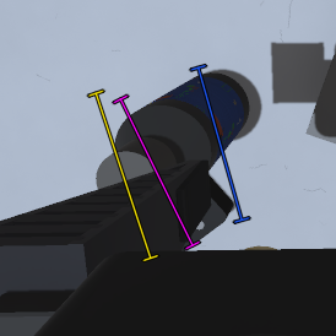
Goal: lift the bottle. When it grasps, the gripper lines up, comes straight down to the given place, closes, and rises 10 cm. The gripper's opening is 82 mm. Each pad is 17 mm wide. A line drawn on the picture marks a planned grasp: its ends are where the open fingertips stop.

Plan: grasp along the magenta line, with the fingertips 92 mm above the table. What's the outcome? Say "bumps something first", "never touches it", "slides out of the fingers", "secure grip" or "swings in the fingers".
secure grip
